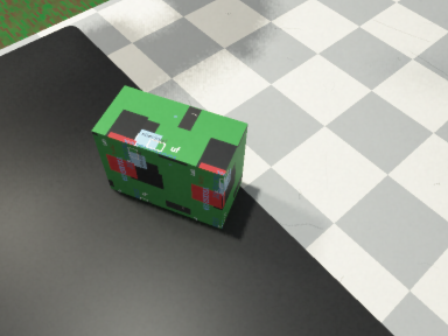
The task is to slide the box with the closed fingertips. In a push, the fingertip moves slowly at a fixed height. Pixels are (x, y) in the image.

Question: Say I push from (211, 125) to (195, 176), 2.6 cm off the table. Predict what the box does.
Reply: It slides, and turns clockwise by about 40° (seen from above).
